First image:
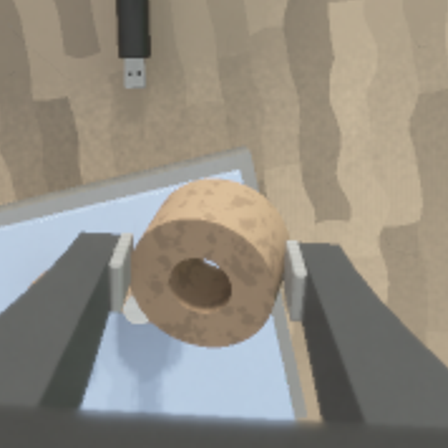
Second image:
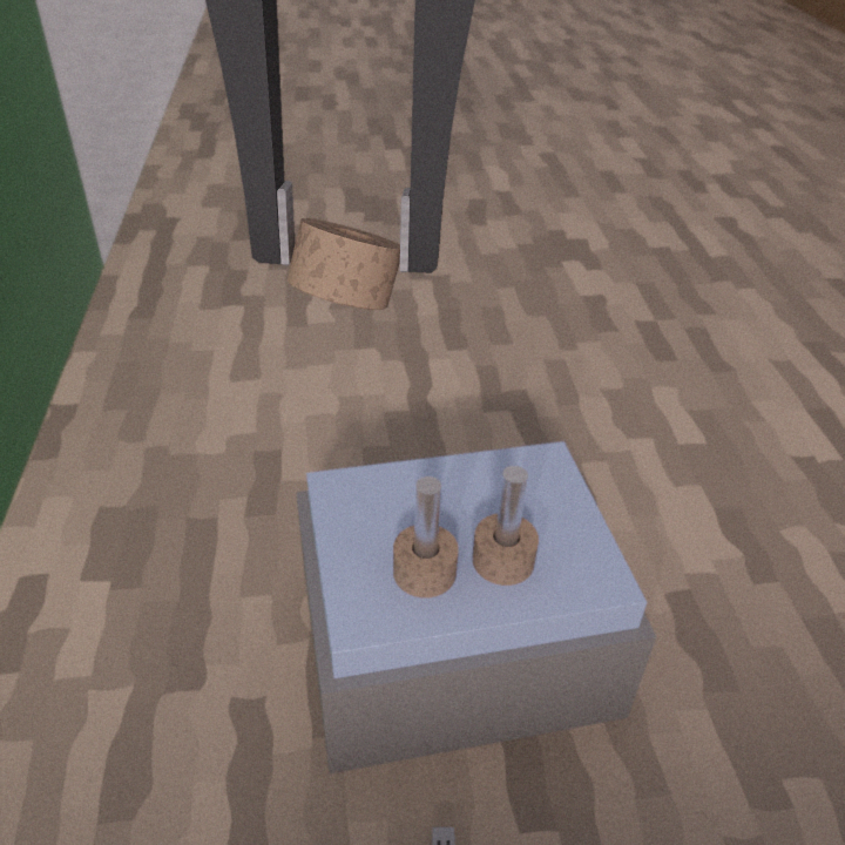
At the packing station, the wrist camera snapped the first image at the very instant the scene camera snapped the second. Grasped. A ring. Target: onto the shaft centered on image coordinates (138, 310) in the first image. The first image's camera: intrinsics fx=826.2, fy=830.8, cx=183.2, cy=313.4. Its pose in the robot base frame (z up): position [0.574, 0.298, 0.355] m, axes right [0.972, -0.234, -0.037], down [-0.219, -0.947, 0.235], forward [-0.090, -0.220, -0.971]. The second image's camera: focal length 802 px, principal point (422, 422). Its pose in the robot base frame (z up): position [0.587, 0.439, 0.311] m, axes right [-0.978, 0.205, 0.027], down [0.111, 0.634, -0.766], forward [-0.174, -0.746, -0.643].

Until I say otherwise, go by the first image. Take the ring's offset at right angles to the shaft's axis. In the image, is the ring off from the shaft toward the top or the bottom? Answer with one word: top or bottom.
top

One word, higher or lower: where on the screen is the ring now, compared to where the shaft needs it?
higher

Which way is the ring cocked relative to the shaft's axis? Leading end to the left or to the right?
Right

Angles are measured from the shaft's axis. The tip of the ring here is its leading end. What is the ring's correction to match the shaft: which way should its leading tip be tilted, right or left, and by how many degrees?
Left, 14 degrees

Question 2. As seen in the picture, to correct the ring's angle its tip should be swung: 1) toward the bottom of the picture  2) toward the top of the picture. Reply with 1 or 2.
1

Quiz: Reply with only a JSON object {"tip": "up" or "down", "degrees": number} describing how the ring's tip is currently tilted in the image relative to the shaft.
{"tip": "up", "degrees": 21}

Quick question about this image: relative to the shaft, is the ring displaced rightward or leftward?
It's displaced rightward.

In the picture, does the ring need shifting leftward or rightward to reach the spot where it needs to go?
It needs shifting leftward.
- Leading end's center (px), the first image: (221, 241)
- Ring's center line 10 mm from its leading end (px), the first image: (206, 272)
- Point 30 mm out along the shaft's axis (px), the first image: (127, 336)
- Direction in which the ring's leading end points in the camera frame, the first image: [0.27, -0.56, 0.78]
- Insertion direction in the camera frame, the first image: [0.04, -0.23, 0.97]
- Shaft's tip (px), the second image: (428, 485)
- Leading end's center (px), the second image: (337, 293)
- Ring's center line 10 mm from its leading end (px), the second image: (348, 251)
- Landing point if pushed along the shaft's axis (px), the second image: (350, 561)
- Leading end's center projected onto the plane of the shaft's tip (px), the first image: (218, 191)
